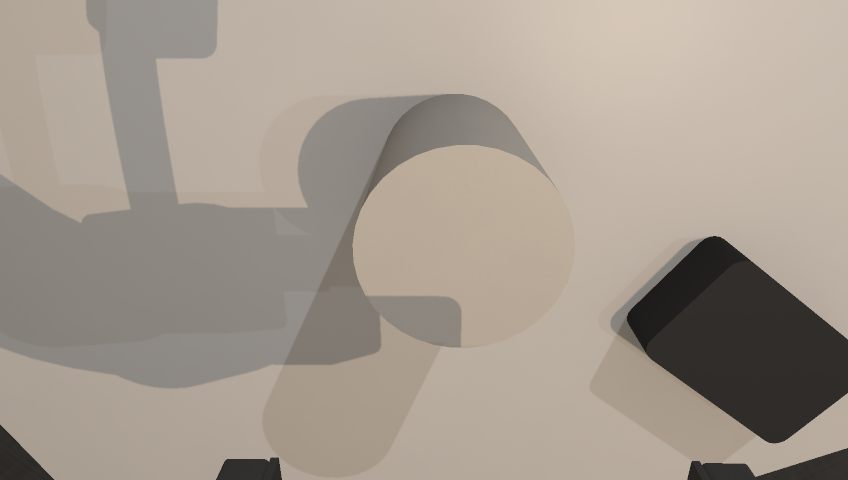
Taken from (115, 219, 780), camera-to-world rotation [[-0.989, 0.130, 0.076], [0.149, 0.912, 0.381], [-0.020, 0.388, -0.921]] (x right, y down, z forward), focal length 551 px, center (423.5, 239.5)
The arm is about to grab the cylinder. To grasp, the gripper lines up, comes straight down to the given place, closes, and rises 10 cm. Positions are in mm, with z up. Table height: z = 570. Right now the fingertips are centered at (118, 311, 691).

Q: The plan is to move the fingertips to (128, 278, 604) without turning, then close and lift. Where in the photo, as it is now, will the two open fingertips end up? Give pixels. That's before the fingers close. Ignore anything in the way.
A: (295, 202) and (550, 201)

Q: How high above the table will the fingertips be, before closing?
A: 34 mm

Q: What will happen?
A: It's held firmly, and lifts cleanly.
